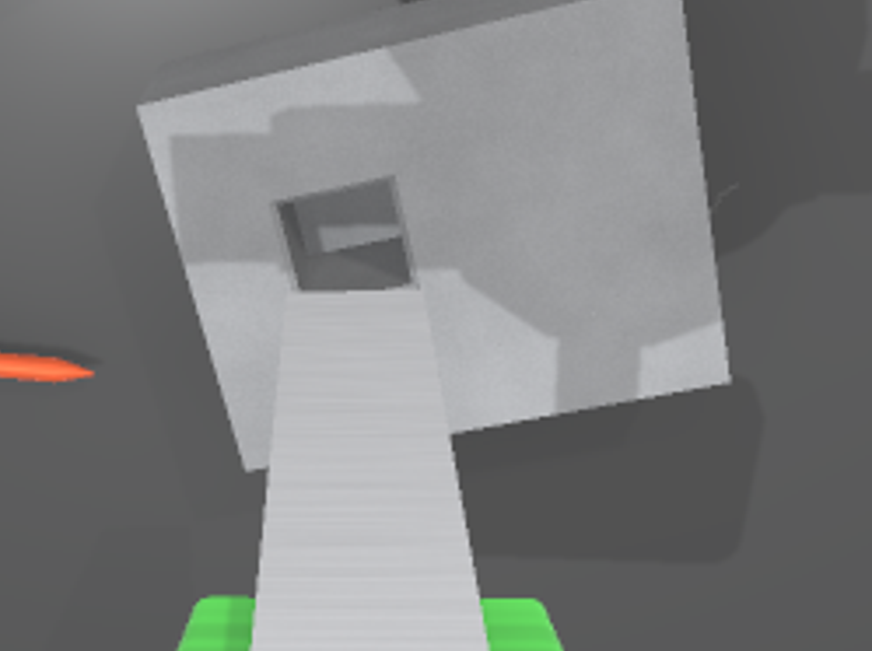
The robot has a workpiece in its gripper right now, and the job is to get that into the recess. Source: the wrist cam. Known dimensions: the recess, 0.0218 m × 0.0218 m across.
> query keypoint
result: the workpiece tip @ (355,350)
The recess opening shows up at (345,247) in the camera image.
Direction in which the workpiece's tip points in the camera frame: [0.07, -0.35, 0.93]
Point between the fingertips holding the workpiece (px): (368,649)
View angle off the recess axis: 22 degrees
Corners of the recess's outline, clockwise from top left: (276,207), (389,183), (412,286), (303,309)
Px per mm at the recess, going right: 5.2
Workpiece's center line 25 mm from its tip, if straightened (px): (357,444)
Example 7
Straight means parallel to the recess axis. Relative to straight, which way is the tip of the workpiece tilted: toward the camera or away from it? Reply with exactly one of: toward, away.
away
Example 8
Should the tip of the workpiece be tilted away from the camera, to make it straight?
No
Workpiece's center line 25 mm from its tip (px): (358,435)
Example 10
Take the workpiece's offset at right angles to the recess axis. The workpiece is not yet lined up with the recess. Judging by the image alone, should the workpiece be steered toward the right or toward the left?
Toward the left
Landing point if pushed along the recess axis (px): (353,189)
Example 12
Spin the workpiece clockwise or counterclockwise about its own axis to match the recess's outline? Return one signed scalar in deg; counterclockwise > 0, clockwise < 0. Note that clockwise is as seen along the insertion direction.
11
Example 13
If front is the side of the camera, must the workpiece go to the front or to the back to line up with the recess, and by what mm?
To the back, 11.8 mm.
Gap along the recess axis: 67.4 mm
